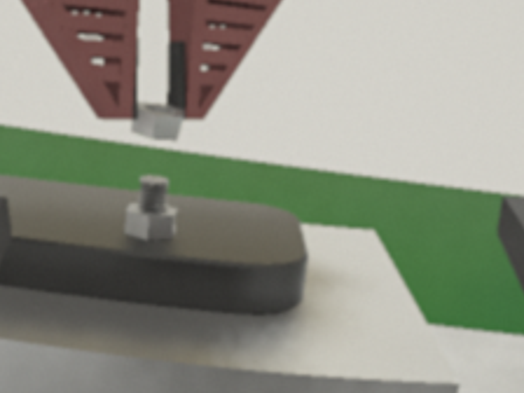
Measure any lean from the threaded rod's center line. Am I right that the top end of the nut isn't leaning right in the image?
No
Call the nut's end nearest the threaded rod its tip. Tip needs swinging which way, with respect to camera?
Toward the camera.
